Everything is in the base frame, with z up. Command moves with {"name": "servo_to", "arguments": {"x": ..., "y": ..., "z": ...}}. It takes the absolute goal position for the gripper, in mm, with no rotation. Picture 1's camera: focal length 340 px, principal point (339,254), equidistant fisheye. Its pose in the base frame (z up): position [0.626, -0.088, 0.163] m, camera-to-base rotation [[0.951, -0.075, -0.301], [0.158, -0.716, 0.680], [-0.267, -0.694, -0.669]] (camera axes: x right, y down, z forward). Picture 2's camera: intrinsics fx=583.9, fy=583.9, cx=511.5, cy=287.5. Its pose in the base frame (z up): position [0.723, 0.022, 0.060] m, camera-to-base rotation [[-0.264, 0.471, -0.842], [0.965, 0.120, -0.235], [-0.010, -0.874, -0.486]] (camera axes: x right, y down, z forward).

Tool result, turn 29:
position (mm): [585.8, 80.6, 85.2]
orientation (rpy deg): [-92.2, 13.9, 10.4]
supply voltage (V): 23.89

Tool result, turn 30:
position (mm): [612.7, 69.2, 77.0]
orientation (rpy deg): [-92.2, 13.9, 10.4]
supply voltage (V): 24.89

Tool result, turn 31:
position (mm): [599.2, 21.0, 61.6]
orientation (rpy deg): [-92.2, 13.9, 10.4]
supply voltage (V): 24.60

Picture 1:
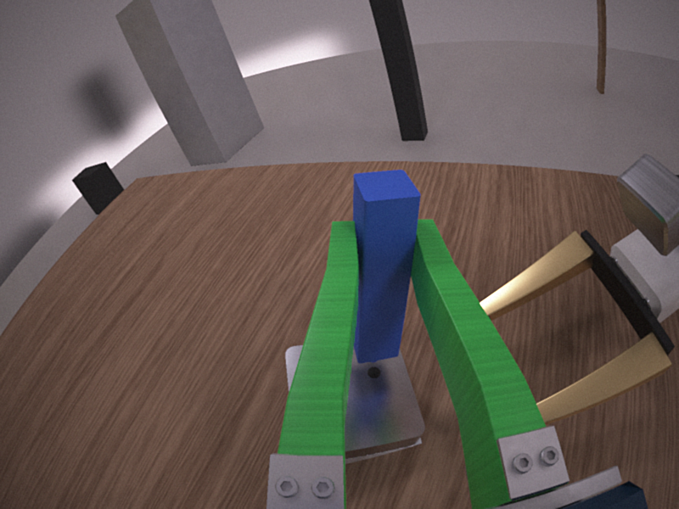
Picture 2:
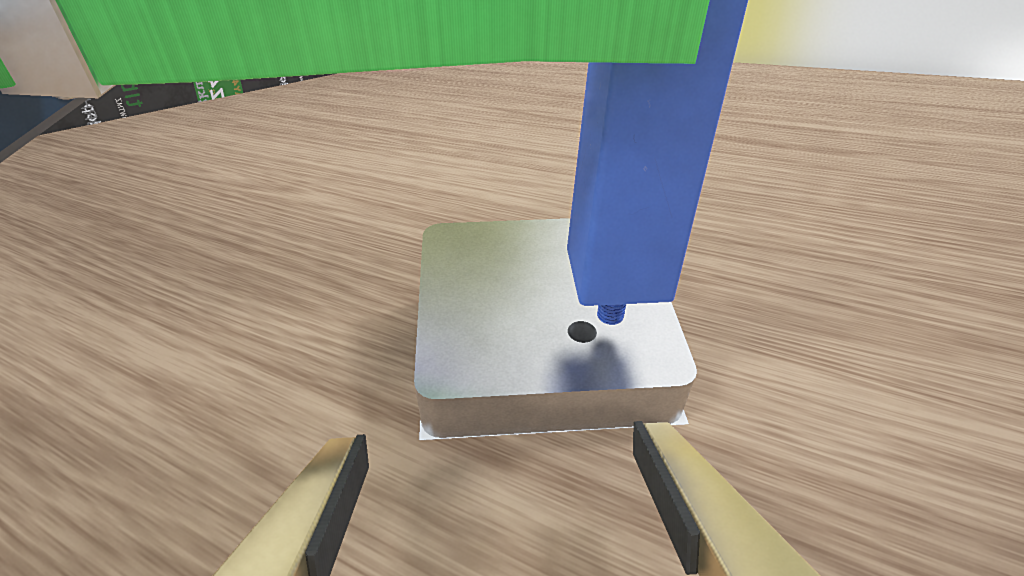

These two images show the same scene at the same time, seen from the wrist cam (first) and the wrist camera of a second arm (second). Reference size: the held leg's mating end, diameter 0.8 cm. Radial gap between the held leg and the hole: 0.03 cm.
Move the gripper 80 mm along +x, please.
{"name": "servo_to", "arguments": {"x": 679.2, "y": 21.0, "z": 61.6}}
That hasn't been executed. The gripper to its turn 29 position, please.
{"name": "servo_to", "arguments": {"x": 585.8, "y": 80.6, "z": 85.2}}
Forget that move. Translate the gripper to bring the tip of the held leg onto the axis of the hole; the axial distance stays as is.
{"name": "servo_to", "arguments": {"x": 601.4, "y": 13.8, "z": 61.7}}
